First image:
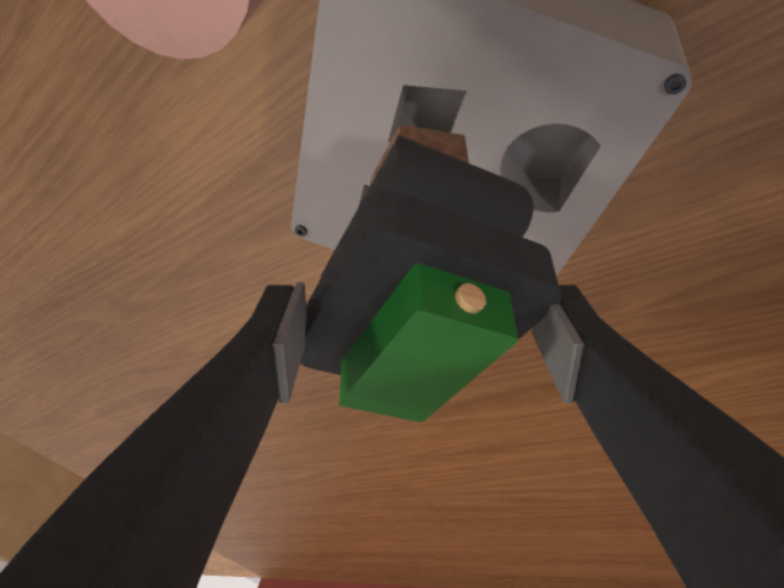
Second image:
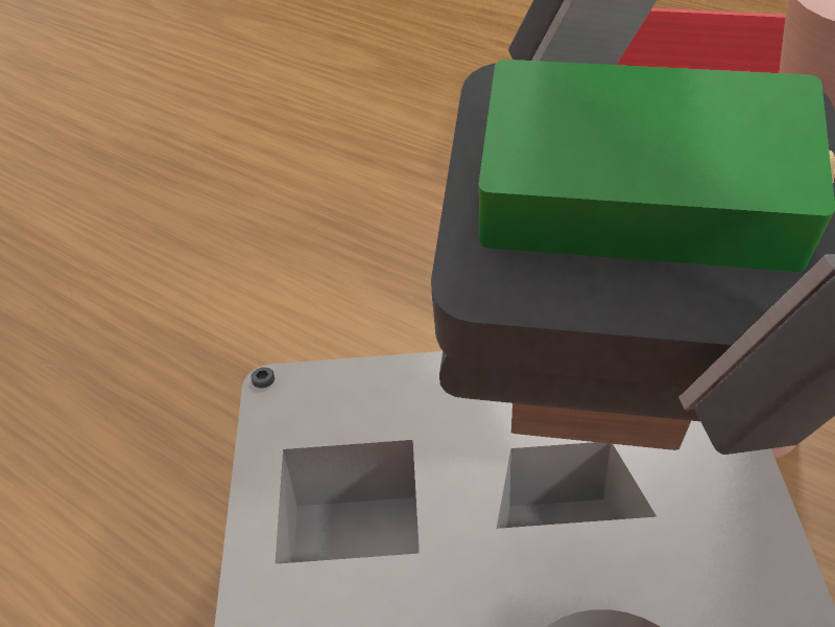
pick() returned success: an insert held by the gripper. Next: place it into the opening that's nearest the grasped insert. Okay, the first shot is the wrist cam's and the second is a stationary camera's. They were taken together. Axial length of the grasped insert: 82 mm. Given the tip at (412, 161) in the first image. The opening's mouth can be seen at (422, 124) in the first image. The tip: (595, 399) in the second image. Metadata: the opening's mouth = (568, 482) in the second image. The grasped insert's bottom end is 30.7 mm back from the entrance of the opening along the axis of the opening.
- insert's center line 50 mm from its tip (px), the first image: (416, 274)
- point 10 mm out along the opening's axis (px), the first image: (417, 138)
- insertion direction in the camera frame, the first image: [0.24, -0.71, 0.67]
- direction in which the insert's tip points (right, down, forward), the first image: [0.00, -0.78, 0.63]
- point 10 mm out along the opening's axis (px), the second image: (570, 455)
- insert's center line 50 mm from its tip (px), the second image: (624, 264)
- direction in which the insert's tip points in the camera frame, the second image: [0.07, 0.52, 0.85]
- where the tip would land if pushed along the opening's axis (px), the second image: (585, 486)
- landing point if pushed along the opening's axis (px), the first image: (429, 117)
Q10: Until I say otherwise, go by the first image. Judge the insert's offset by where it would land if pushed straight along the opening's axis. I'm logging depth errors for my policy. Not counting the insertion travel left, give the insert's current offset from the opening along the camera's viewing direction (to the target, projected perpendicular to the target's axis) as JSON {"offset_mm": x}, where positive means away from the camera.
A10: {"offset_mm": -3.9}
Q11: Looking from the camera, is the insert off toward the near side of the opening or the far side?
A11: Near side
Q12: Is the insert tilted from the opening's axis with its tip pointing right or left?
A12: left
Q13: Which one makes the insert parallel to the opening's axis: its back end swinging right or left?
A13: left
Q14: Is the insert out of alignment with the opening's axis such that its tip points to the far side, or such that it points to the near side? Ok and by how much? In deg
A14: 0 degrees
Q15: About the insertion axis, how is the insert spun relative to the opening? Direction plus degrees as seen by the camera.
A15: CW 12°
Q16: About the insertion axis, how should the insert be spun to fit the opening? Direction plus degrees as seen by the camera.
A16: CCW 12°
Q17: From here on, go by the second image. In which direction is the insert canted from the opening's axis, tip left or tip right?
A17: left
